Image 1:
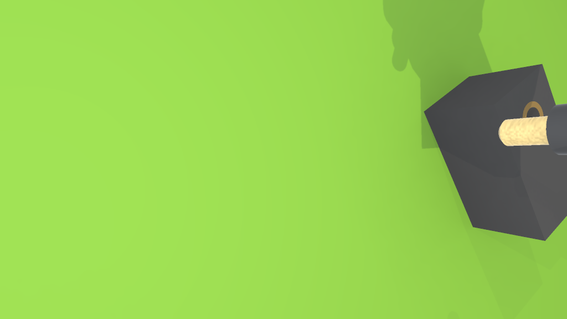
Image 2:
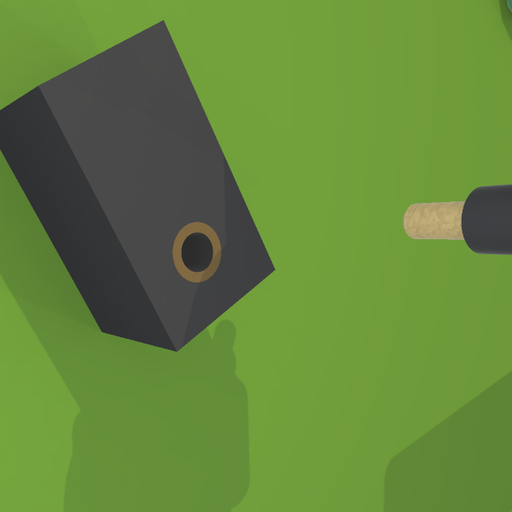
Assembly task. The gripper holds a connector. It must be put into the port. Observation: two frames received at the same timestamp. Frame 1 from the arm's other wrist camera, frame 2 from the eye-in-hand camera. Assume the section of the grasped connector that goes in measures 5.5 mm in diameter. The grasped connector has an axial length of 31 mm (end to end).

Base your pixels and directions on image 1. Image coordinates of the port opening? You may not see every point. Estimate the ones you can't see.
(533, 118)
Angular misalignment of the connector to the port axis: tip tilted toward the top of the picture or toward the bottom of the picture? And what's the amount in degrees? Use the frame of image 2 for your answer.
Up, 1°
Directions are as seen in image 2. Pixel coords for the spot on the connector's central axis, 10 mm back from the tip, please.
(475, 220)
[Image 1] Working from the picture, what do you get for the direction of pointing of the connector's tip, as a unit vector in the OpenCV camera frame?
[-0.51, 0.00, 0.86]
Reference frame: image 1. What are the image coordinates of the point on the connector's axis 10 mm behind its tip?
(554, 129)
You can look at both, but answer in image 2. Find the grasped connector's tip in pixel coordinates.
(410, 221)
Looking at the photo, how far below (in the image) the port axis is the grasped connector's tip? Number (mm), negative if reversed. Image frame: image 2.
-4
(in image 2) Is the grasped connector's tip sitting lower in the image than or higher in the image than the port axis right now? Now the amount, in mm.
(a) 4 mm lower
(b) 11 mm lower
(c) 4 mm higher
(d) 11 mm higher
c
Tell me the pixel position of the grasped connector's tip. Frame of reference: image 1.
(504, 132)
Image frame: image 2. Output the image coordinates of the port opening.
(197, 252)
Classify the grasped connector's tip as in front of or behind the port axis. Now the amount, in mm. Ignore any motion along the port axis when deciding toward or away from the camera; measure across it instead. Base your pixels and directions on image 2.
Behind, 31 mm
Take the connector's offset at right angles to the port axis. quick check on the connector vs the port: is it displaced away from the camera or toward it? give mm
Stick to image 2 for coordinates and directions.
away from the camera, 31 mm
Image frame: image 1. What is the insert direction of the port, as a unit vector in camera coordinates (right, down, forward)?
[-0.47, -0.02, 0.88]
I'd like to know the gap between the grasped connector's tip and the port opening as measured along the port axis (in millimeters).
13 mm
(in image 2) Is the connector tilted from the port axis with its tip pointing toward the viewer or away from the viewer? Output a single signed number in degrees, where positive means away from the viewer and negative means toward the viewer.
3
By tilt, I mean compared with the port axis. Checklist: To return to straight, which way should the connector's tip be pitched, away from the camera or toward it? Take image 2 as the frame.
The tip should be pitched 3° toward the camera.
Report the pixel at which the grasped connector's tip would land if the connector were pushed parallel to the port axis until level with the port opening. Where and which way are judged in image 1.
(452, 134)
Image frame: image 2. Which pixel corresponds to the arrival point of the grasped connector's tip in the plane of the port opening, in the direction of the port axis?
(339, 224)
